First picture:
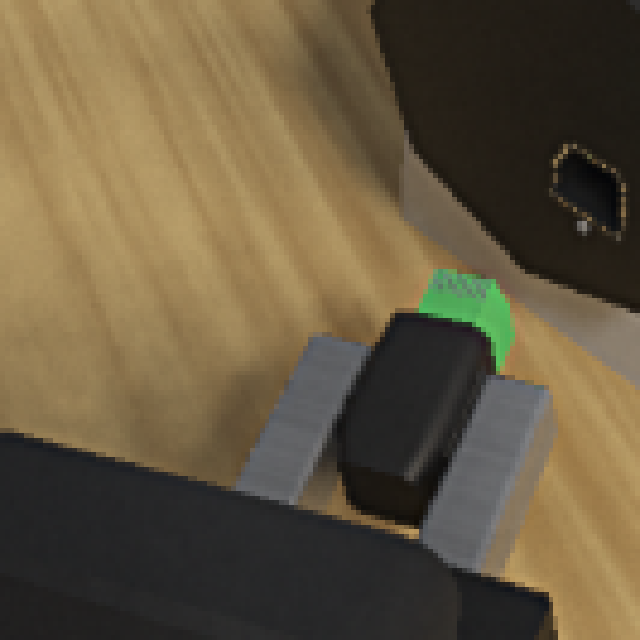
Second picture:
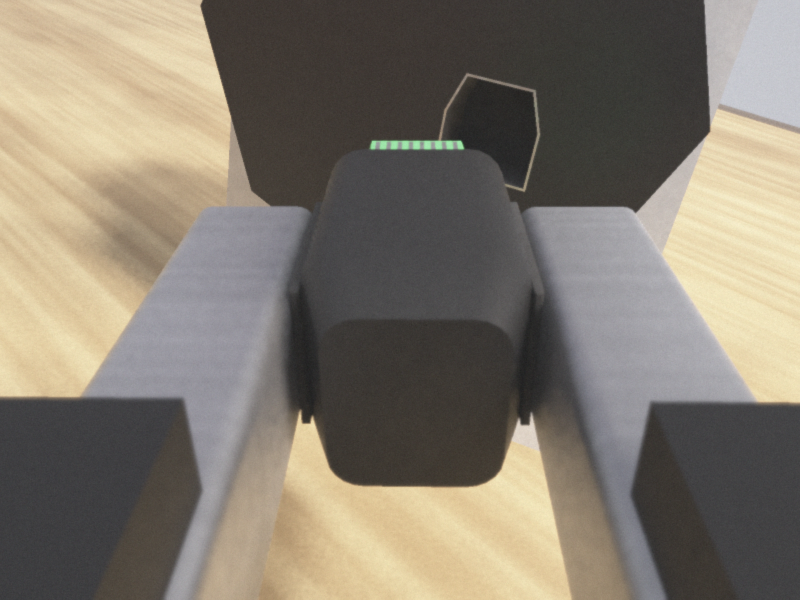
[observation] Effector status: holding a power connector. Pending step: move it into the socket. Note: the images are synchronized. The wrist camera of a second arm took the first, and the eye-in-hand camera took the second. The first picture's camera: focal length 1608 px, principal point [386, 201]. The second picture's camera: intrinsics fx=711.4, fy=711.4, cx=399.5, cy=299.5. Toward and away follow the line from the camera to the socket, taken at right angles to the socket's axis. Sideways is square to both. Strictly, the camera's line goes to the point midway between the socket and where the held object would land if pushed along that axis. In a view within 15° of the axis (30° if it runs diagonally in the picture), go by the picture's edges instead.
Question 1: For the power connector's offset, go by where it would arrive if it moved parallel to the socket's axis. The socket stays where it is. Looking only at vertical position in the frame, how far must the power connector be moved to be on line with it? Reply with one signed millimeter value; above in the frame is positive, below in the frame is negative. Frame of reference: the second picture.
+1.7 mm

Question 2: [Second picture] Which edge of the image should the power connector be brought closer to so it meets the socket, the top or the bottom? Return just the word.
top

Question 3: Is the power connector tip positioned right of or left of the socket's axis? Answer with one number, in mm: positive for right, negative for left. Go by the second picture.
-0.3

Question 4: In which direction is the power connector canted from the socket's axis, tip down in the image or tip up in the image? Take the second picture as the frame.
up

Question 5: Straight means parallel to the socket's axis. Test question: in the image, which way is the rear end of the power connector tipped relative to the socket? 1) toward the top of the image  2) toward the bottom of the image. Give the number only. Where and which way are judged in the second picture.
2

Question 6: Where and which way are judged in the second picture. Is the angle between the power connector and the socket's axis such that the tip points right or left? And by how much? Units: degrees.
left, 20 degrees

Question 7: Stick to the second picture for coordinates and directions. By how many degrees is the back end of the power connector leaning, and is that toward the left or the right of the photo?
20°, toward the right.

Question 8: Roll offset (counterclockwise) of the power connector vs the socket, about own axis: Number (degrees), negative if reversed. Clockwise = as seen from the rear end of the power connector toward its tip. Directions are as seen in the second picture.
10

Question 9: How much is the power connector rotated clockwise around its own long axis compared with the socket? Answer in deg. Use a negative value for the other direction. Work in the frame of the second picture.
-10
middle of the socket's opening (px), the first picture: [590, 188]
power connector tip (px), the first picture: [470, 300]
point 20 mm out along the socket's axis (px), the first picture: [507, 261]
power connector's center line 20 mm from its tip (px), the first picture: [421, 408]
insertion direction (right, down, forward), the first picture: [0.68, -0.55, 0.48]
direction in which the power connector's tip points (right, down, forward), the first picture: [0.38, -0.73, 0.58]
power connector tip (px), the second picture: [416, 198]
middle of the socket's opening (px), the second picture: [489, 131]
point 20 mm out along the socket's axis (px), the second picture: [444, 165]
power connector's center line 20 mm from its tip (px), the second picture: [415, 293]
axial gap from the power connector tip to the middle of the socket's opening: 28.3 mm
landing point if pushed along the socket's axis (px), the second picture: [486, 143]
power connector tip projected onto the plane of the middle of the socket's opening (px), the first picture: [588, 195]

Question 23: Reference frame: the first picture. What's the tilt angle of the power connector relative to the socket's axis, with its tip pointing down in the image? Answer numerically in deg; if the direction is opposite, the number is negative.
-20

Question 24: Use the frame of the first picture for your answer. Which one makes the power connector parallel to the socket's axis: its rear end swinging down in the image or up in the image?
up

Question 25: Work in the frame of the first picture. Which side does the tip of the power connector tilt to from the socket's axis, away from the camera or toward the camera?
away

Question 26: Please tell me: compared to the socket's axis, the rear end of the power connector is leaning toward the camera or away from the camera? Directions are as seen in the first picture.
toward

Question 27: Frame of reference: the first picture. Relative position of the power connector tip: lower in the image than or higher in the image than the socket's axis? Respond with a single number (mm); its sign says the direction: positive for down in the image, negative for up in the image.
0.7

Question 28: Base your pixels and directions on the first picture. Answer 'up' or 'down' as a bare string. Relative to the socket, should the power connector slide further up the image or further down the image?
up
